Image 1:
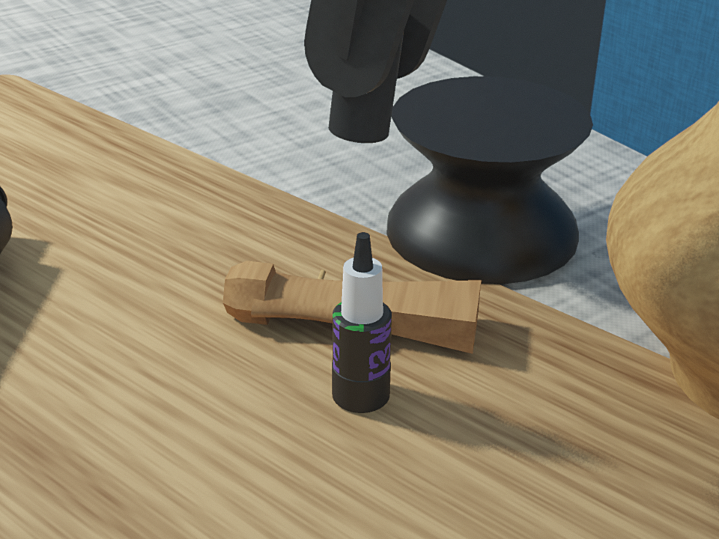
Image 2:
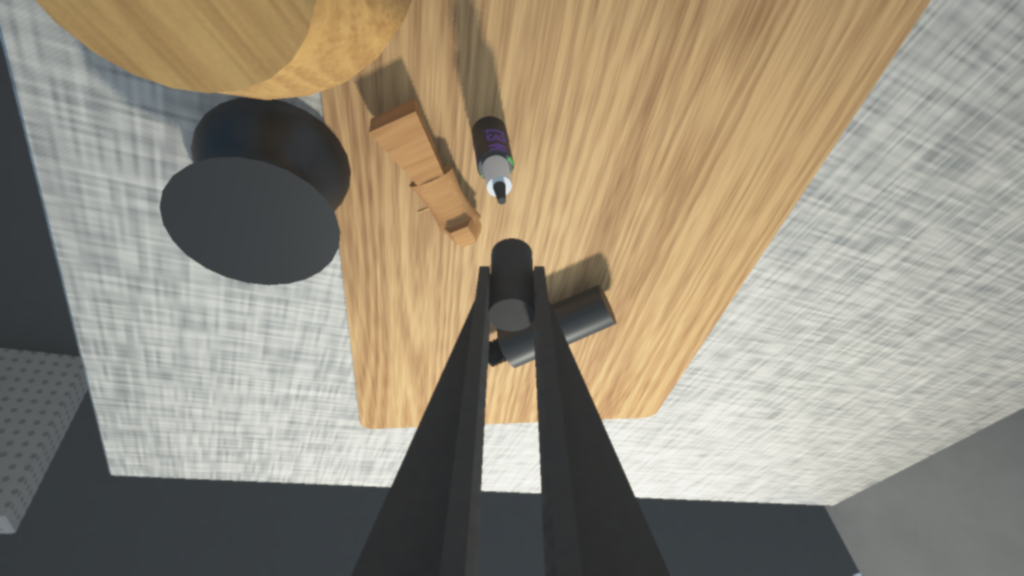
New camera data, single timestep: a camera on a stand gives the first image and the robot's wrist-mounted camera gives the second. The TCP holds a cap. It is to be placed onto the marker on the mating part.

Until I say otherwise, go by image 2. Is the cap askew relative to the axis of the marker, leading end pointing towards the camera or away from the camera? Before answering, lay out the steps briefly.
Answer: If it were straight, the cap would be seen about 43° from end-on
It's seen about 40° from end-on
Its back end leans 43 - 40 = 3° towards the camera, so its leading end points away from the camera
Answer: away
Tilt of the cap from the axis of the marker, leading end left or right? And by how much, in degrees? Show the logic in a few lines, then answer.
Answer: Leading end at (511, 253)
20 mm back along its center line: (511, 295)
If it were straight, that would be at (520, 297)
The difference has a component of 7.8 px left
At about 3.25 px/mm, that's 7.8 / 3.25 = 2.4 mm
Its back end leans asin(2.4 / 20) = 7° that way, so its leading end points right
Answer: right, 7 deg
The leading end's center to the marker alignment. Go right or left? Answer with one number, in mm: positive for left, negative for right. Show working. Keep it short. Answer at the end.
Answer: Leading end at (511, 253), marker at (502, 201)
Gap along the axis ≈ 26.9 mm
Pushed straight on, it lands at (502, 204)
Its miss has a component of 0.0 px right
Scale that way ≈ 2.71 px/mm
Offset = 0.0 / 2.71 = 0.0 mm
Answer: 0.0
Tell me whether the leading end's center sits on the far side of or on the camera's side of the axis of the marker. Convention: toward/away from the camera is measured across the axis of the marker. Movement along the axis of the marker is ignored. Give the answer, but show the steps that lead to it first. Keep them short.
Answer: Image 2: leading end at (511, 253), marker at (502, 201)
Image 1: leading end at (358, 132), marker at (363, 235)
Let g be the gap along the axis, d the offset away from image 2's camera, and s the offset to the right in image 2
s ≈ 0.0 mm
In image 2 it looks 17.7 mm out along the axis: 0.61 g + 0.79 d = 17.7
In image 1 it looks -1.4 mm across the axis (right is positive): -0.92 d - 0.39 s = -1.4
Solving: g = 27.0 mm, d = 1.5 mm
Answer: far side
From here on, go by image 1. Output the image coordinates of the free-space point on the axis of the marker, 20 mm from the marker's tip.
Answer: (364, 160)
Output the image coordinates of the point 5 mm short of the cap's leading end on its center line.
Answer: (361, 111)
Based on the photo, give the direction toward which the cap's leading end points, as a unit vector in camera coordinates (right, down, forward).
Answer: [-0.12, 0.87, 0.47]
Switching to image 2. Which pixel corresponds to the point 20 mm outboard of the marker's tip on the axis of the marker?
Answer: (508, 236)
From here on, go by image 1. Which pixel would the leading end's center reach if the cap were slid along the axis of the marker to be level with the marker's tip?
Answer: (357, 234)
